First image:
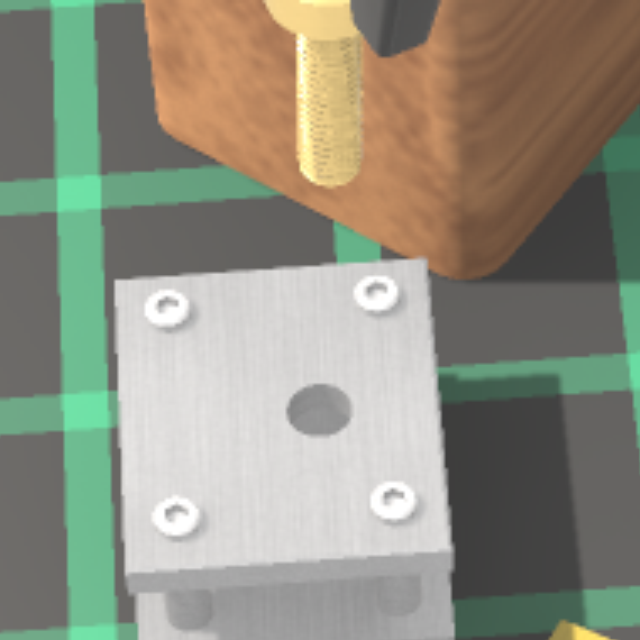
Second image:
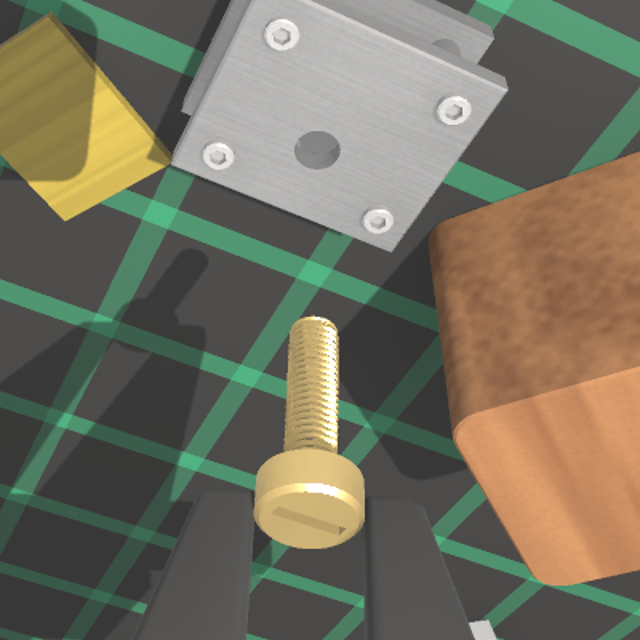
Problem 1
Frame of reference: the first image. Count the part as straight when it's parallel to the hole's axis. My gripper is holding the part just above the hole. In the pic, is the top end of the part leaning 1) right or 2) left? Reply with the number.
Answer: 1
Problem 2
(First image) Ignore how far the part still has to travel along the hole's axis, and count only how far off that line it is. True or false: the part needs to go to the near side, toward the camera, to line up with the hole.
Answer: True
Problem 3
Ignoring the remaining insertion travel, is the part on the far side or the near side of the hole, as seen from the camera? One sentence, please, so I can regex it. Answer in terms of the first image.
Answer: It is on the far side.
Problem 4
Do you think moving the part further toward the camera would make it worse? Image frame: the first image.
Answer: No
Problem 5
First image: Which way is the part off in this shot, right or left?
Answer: It's off to the right.
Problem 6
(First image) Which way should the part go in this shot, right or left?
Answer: It should go left.
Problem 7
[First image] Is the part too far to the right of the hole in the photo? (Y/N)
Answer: Y
